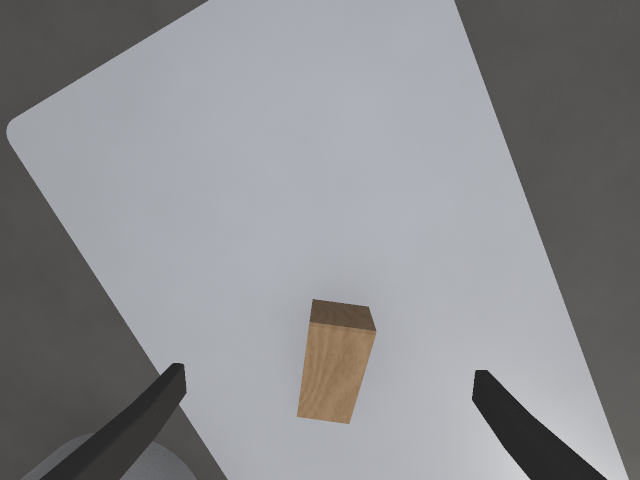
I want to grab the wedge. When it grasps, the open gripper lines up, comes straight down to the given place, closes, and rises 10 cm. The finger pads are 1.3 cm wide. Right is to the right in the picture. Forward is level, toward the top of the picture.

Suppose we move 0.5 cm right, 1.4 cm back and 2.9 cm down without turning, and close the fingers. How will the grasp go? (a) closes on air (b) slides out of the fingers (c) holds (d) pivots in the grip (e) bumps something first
c

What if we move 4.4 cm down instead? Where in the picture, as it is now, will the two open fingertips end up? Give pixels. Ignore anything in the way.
(225, 324) and (432, 328)

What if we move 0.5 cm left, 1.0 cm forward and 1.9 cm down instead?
(193, 328) and (442, 332)

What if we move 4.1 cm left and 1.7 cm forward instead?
(72, 335) and (362, 341)

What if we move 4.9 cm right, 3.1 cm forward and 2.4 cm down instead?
(318, 280) and (571, 283)
